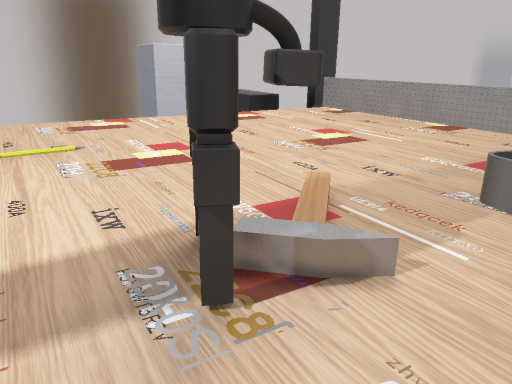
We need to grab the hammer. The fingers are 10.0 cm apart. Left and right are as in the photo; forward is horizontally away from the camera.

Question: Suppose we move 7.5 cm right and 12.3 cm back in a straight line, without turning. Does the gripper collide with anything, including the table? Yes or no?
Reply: Yes
